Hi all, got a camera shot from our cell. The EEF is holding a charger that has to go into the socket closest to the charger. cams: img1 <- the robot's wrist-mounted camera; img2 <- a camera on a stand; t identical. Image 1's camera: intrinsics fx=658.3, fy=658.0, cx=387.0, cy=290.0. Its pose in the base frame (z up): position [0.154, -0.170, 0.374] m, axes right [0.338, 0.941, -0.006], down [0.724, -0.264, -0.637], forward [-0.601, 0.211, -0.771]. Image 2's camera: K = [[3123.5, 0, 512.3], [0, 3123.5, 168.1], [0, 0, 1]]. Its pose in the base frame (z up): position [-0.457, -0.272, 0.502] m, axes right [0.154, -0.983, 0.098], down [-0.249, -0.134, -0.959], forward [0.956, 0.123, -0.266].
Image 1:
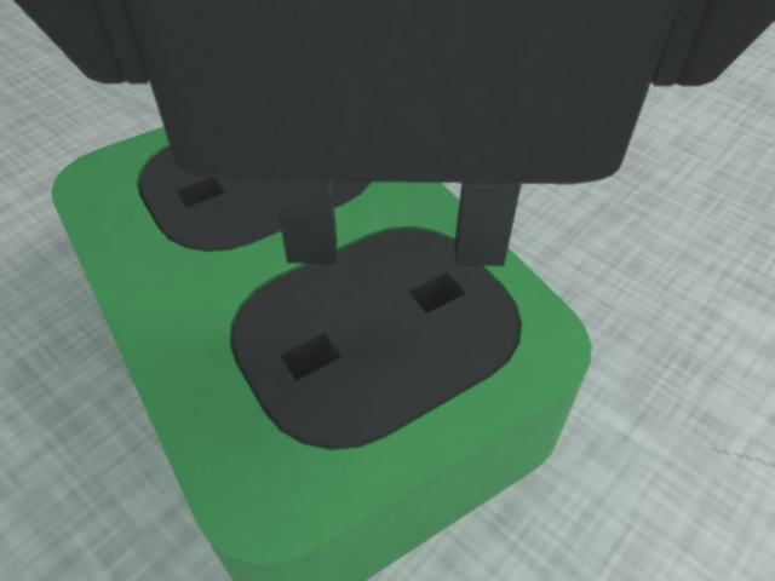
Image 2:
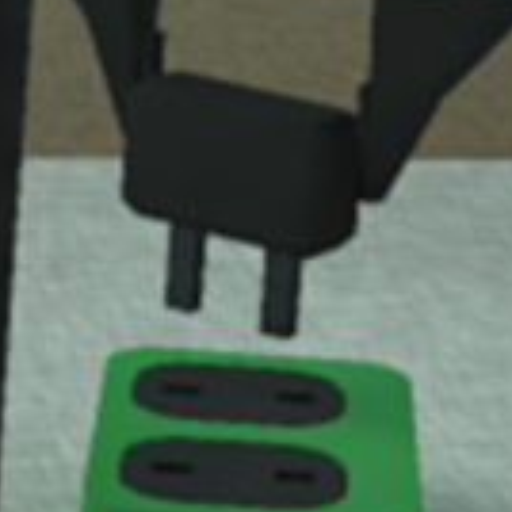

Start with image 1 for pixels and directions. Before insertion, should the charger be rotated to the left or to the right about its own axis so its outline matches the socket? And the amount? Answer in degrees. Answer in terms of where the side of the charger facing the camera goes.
33° right
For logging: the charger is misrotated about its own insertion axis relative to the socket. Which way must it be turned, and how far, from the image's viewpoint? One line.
counterclockwise 33 degrees
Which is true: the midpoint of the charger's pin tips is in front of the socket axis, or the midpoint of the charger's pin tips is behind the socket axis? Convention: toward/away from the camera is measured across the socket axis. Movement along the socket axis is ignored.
Behind
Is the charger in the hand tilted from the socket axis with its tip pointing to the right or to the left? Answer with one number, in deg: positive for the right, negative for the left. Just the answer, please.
0
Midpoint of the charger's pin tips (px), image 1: (395, 255)
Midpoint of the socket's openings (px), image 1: (376, 323)
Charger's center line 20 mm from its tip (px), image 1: (397, 132)
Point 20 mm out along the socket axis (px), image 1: (373, 227)
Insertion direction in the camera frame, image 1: [0.01, 0.64, 0.77]
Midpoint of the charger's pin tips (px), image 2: (229, 322)
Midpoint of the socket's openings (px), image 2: (238, 393)
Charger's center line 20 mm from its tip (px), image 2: (237, 222)
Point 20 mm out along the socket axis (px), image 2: (246, 295)
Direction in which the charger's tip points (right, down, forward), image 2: [-0.10, 0.96, 0.26]
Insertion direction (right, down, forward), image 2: [-0.10, 0.96, 0.27]
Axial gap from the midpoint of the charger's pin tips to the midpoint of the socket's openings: 13.9 mm
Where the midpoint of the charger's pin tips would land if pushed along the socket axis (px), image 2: (224, 391)
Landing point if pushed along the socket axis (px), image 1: (395, 319)
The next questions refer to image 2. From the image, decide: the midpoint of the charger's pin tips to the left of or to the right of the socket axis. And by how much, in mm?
2.8 mm left
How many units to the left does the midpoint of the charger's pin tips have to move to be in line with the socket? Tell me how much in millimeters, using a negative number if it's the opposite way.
-2.8
